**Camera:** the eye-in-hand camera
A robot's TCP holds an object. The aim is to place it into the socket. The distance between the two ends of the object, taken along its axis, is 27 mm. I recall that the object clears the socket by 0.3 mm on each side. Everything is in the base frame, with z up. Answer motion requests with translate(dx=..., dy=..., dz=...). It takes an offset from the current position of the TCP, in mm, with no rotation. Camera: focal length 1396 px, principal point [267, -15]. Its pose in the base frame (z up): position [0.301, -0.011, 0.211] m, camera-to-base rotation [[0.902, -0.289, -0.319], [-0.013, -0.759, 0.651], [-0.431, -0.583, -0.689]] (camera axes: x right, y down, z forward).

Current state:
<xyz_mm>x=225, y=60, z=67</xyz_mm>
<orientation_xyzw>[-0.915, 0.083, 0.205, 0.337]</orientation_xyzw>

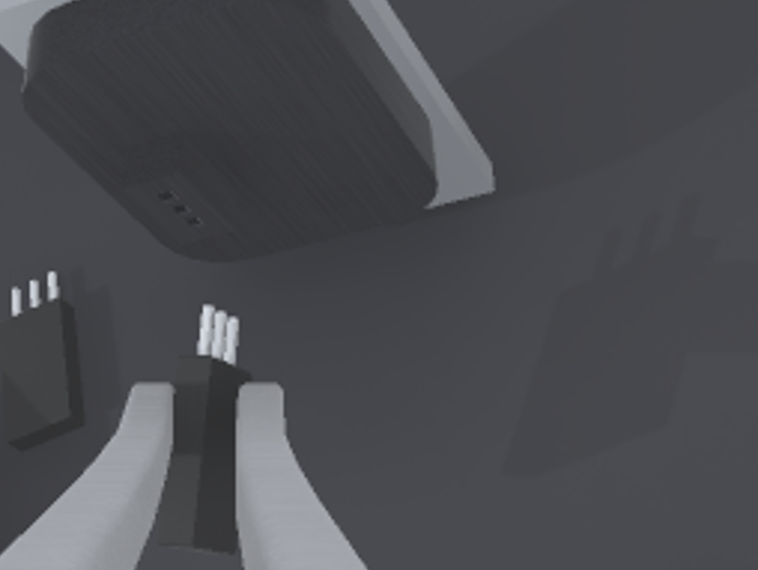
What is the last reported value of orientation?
[-0.915, 0.083, 0.205, 0.337]

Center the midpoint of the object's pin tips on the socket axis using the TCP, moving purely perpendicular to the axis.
translate(dx=-3, dy=0, dz=5)

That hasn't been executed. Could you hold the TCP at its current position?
translate(dx=0, dy=0, dz=0)
